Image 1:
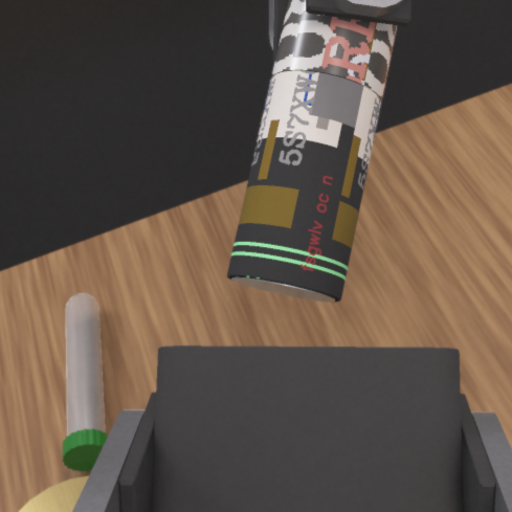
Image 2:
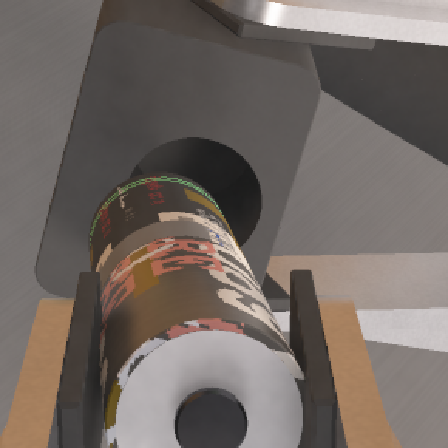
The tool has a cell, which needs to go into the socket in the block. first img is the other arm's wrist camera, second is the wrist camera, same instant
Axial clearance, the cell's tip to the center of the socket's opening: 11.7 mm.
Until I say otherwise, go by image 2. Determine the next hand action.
Swing the cell's tail end 5° to the left and 10° further from the camera, pivoting on its tip. Move the cell 5 mm to the right and 1 mm nearer to the camera. Then push it straight in.
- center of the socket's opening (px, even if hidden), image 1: (295, 353)
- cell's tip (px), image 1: (283, 290)
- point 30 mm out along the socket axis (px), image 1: (297, 184)
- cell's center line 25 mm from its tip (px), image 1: (312, 157)
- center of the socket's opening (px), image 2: (193, 202)
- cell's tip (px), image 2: (157, 239)
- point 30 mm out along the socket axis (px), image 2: (193, 289)
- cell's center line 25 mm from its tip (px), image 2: (171, 288)
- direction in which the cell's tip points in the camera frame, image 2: [-0.11, -0.11, 0.99]
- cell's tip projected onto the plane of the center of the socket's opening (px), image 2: (159, 207)
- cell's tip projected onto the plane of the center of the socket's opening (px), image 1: (282, 355)
